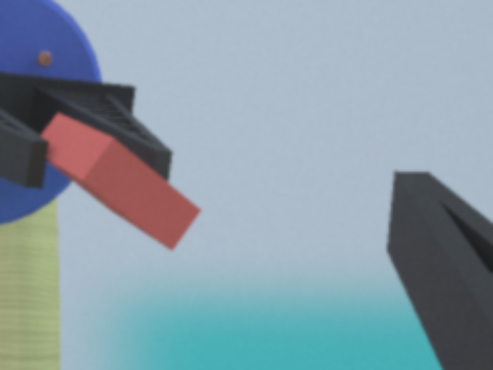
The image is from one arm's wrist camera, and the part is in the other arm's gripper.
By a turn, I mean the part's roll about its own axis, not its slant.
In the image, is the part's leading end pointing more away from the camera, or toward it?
toward
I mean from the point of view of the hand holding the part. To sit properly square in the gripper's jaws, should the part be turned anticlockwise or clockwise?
clockwise
